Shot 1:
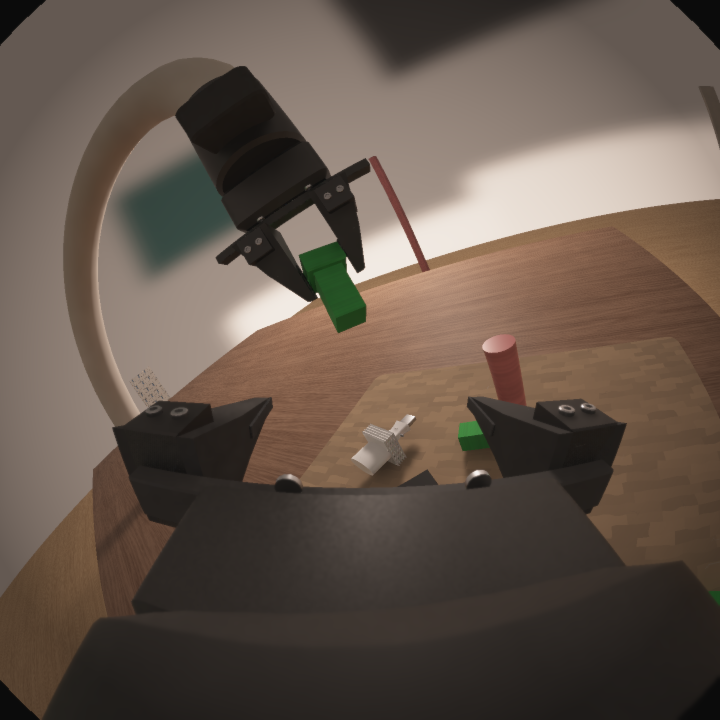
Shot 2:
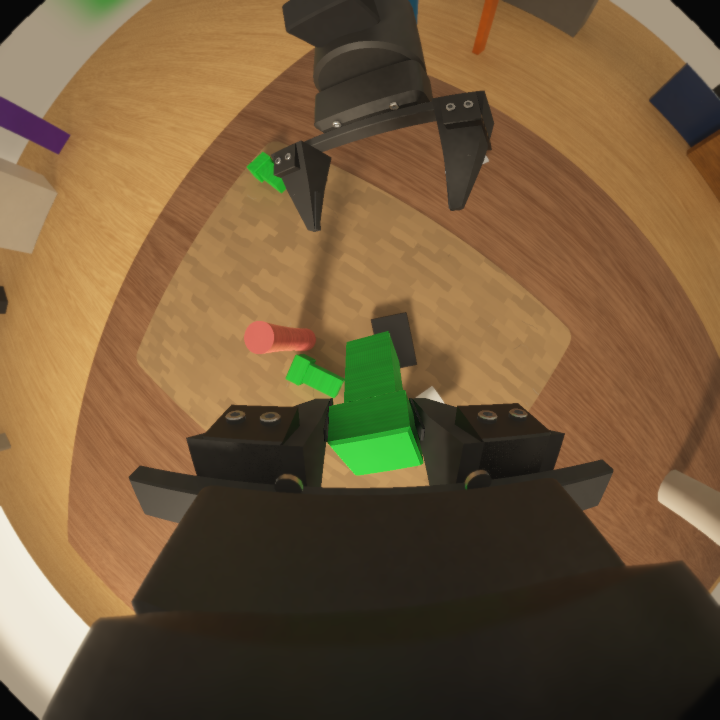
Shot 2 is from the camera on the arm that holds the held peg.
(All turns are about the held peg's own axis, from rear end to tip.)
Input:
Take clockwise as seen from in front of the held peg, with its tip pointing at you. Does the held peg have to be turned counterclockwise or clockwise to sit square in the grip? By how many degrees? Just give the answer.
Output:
counterclockwise, 19°
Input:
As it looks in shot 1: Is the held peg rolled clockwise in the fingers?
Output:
yes
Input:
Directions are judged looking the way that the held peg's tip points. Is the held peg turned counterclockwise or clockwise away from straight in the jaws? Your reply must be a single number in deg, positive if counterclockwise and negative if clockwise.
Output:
19
